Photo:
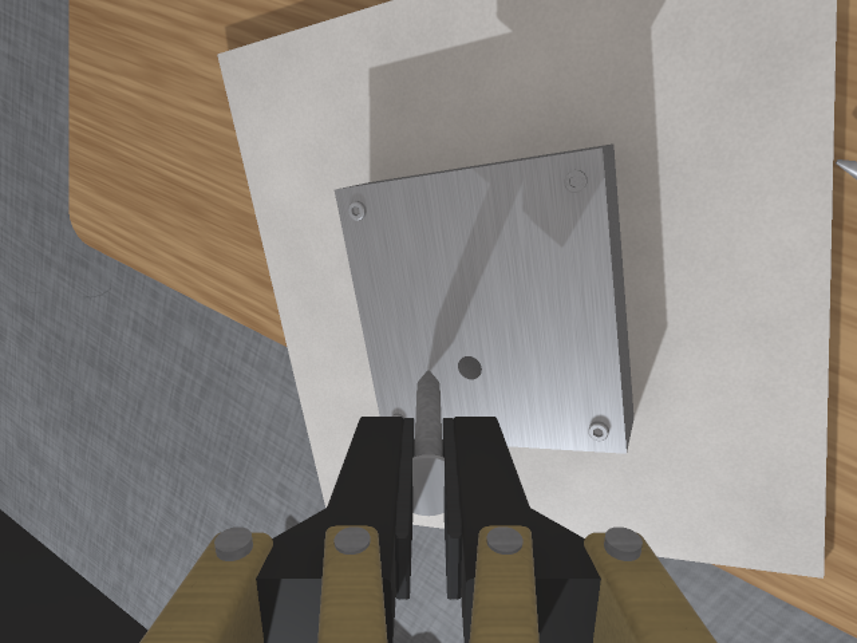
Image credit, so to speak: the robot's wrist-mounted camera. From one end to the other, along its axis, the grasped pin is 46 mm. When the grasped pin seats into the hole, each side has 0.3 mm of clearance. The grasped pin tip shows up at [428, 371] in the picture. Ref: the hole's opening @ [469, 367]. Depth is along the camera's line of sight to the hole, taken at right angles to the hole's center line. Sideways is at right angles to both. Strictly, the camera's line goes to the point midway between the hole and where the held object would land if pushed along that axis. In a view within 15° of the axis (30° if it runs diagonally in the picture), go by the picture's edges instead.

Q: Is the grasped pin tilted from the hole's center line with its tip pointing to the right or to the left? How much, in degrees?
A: left, 18°

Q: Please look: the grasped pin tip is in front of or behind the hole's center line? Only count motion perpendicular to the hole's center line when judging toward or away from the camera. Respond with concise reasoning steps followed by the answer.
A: Tip at [428, 371], hole at [469, 367]
Gap along the axis ≈ 0.3 mm
Pushed straight in, it lands at [429, 371]
Its miss has a component of 30.8 px away from the viewer
Scale that way ≈ 3.53 px/mm
Offset = 30.8 / 3.53 = 8.7 mm
=> behind

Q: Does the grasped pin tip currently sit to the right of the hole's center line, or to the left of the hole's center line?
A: left

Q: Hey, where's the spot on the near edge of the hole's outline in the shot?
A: [477, 360]

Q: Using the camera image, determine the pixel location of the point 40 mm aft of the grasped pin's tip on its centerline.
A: [428, 466]

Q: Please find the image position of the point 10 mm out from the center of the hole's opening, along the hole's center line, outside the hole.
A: [454, 384]

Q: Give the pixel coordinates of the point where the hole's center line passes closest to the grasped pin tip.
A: [469, 368]

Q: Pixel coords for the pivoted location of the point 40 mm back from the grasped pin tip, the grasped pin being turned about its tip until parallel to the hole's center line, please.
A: [341, 454]
